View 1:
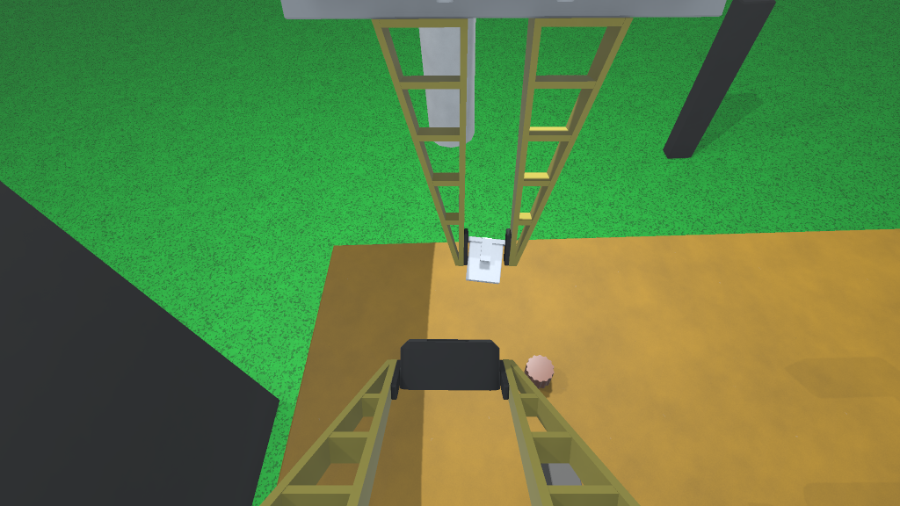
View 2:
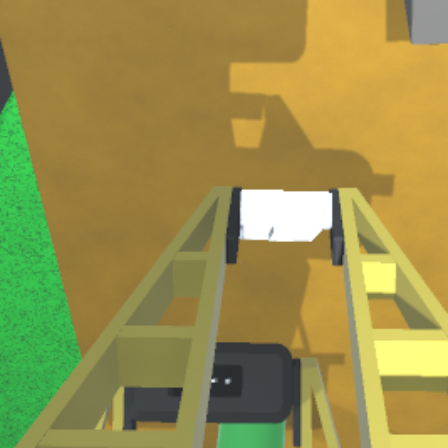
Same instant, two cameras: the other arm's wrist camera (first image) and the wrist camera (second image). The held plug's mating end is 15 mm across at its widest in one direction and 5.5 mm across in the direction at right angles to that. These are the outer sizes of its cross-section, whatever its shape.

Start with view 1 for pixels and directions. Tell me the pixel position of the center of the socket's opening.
[447, 340]
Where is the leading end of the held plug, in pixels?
[482, 281]
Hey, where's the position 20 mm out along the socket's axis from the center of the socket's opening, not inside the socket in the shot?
[448, 286]
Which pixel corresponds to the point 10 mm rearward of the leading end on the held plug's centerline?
[484, 259]
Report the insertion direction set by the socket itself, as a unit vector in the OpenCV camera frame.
[-0.01, 0.99, -0.13]
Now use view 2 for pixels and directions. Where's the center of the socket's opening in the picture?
[205, 381]
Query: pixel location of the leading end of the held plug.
[276, 226]
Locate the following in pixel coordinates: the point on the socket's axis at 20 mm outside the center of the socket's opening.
[195, 383]
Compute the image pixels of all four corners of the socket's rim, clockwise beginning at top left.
[169, 363], [242, 365], [241, 398], [167, 397]
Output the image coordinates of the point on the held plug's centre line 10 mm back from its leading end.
[281, 217]
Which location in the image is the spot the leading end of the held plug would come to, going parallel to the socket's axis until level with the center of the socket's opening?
[277, 242]
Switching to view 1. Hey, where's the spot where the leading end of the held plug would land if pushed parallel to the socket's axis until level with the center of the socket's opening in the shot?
[482, 334]
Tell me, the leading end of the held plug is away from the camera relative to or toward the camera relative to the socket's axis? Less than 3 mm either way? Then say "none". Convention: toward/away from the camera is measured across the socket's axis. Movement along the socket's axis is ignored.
Away
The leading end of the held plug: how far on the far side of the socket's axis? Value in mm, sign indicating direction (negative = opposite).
+28.4
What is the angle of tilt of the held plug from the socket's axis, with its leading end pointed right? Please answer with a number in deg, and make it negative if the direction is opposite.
-6
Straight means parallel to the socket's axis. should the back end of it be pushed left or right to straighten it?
left
